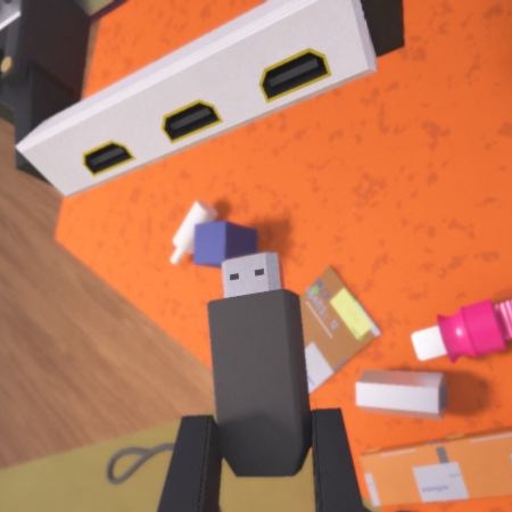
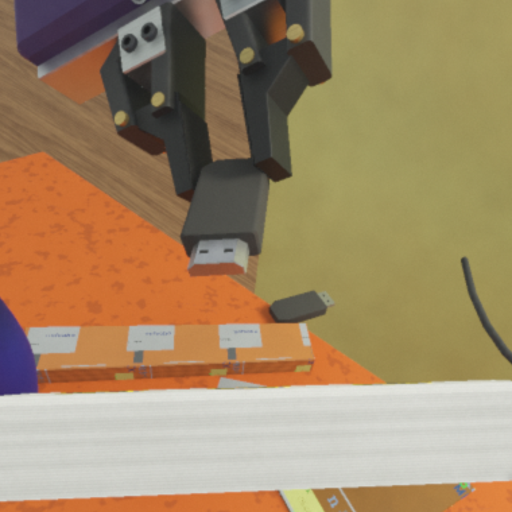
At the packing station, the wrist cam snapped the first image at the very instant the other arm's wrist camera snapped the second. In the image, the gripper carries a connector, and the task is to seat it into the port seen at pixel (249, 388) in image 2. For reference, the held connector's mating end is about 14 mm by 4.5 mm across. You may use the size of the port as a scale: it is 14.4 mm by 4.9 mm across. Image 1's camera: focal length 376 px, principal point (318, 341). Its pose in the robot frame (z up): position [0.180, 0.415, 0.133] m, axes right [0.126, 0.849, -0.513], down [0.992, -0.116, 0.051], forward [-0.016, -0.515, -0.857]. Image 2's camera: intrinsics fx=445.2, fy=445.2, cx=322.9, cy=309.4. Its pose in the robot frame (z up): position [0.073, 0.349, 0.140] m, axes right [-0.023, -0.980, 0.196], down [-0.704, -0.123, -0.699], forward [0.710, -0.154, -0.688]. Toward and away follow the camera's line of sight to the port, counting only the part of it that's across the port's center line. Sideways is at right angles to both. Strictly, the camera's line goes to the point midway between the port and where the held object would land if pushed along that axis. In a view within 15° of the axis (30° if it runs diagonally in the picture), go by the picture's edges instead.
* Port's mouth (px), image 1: (188, 120)
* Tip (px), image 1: (249, 258)
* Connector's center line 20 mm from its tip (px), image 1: (257, 345)
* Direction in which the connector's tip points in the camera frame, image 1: [-0.10, -0.99, 0.06]
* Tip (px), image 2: (215, 269)
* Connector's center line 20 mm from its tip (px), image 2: (226, 220)
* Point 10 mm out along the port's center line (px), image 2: (248, 335)
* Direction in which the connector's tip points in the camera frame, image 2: [0.01, 0.74, -0.67]
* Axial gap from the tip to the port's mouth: 28.2 mm
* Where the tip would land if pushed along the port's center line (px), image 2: (215, 386)
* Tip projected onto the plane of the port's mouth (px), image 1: (270, 187)

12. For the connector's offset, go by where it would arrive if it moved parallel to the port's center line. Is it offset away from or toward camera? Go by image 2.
Away

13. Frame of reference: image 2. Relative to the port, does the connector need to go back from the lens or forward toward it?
Forward toward the lens, 23.3 mm.

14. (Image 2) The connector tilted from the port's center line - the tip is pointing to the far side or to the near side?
Near side

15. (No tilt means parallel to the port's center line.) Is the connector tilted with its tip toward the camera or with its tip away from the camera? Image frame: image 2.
It's tilted 34° with its tip toward the camera.

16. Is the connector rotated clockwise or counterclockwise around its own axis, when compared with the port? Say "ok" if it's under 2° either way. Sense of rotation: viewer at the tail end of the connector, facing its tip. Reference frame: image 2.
Clockwise

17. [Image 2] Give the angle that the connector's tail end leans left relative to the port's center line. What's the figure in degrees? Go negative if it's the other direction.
-7

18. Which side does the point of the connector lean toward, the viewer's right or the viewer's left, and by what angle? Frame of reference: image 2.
The viewer's left, 7°
